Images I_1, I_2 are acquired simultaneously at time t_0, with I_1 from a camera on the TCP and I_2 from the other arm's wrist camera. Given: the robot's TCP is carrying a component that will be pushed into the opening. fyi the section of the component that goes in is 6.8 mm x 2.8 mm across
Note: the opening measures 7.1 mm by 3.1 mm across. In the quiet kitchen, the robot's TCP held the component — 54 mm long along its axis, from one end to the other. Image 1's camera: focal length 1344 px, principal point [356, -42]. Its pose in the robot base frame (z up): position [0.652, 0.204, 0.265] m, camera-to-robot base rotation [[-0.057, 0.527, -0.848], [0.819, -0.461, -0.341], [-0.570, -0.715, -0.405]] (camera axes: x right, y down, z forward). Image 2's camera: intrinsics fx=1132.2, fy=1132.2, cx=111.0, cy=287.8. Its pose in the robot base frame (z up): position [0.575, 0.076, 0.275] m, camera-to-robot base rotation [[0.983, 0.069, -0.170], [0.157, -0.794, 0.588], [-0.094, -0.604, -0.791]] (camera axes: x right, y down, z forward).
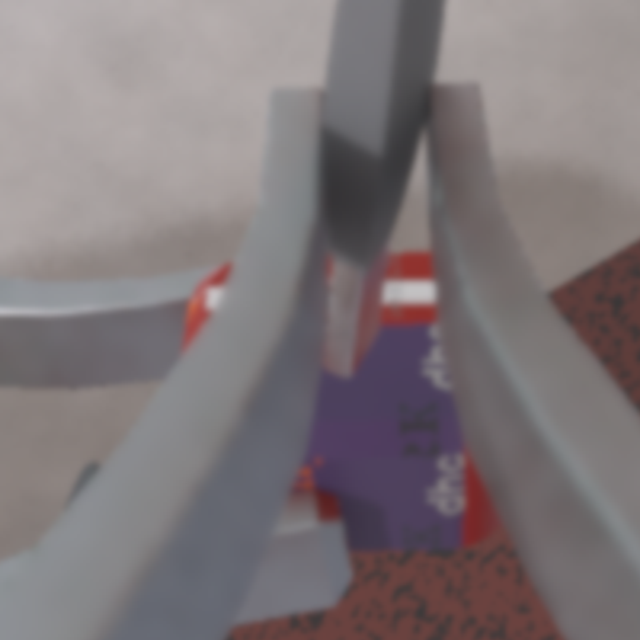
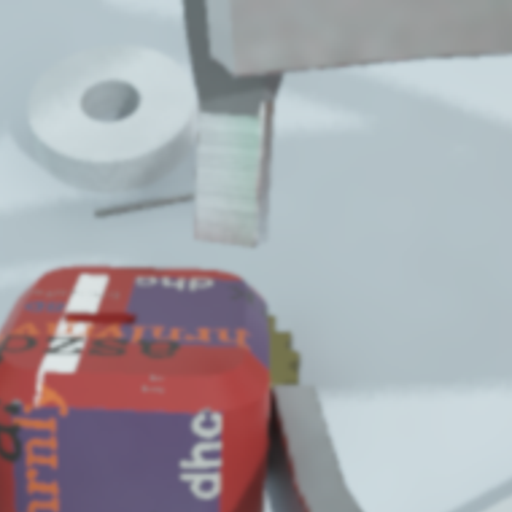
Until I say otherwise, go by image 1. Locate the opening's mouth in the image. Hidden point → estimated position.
[331, 309]
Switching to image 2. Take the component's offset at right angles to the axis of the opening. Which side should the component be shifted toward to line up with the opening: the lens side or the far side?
the lens side
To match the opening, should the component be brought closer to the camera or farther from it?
Closer
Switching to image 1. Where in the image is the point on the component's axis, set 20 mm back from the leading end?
[370, 182]
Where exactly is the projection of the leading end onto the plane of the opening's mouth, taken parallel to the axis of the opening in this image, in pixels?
[354, 405]
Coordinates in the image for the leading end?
[351, 349]
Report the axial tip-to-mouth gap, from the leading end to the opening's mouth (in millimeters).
7.5
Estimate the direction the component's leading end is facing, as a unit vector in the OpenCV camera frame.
[-0.08, 0.85, 0.52]
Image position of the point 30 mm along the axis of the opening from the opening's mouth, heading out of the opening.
[317, 69]
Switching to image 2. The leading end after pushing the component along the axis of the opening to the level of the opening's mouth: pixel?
[228, 314]
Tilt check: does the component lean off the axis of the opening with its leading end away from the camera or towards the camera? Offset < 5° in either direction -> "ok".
towards
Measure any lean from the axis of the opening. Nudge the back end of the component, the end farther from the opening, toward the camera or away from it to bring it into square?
Toward the camera
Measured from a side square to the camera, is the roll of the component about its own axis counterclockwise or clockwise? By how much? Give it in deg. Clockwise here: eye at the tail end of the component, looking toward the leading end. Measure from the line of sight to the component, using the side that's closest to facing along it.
25.9° clockwise
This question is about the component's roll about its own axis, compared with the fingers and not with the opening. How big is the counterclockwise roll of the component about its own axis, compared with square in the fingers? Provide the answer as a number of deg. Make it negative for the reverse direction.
-25.5
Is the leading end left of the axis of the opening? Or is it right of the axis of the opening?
right
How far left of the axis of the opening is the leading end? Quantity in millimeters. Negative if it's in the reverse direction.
-12.5
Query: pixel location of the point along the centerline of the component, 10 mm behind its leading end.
[234, 136]
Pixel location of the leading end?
[230, 241]
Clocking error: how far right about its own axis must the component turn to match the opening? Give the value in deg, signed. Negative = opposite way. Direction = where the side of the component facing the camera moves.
+25.4
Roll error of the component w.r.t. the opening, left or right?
left
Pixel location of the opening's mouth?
[99, 318]
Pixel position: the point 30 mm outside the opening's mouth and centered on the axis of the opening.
[95, 2]
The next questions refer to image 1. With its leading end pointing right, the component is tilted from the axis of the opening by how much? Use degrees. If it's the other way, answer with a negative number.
-6.6
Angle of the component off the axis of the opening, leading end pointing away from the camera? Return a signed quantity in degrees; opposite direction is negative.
+1.2
